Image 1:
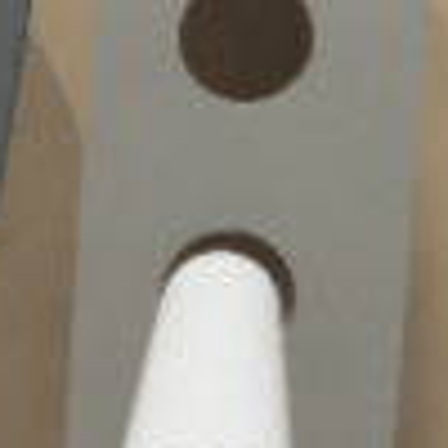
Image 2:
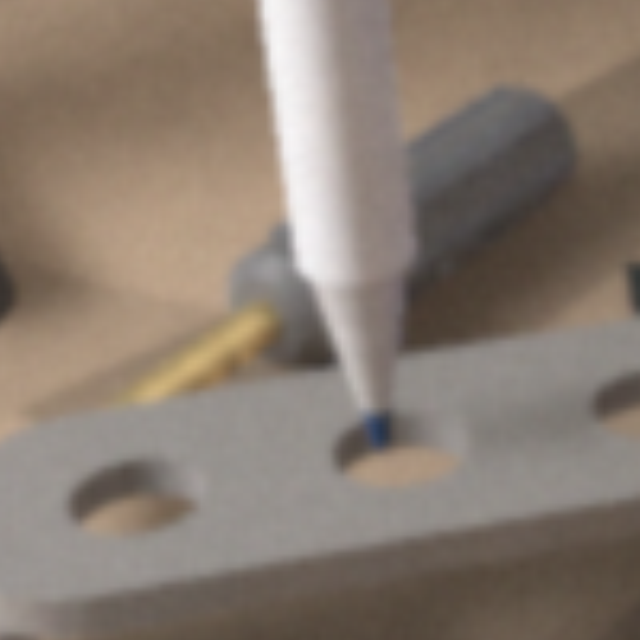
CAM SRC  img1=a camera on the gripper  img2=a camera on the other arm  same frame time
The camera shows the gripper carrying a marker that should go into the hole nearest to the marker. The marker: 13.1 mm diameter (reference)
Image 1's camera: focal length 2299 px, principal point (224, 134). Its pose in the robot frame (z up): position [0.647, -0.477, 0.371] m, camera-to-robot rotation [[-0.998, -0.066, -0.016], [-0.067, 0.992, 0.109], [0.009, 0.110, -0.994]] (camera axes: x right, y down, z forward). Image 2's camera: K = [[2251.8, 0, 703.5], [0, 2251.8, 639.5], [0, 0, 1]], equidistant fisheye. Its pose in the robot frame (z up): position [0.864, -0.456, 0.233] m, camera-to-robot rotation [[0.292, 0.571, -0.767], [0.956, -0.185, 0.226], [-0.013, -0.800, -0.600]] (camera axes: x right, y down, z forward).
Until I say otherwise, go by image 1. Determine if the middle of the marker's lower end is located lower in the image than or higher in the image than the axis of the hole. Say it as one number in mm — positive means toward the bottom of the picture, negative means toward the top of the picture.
-2

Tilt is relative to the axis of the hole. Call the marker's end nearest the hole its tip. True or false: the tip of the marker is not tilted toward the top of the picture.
True

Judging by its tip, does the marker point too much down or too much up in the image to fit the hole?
down

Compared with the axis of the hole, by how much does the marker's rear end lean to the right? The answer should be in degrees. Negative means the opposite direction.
-1
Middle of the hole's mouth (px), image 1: (228, 296)
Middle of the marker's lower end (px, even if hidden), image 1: (223, 278)
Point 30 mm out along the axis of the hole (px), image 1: (231, 346)
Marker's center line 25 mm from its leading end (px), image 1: (220, 311)
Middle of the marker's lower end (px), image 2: (382, 449)
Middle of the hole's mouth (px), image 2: (401, 448)
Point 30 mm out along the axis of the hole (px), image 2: (378, 217)
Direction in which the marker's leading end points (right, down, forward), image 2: [0.03, 0.78, 0.62]
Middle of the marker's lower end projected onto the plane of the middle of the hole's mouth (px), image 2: (383, 455)
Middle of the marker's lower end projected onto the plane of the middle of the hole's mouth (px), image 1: (223, 277)
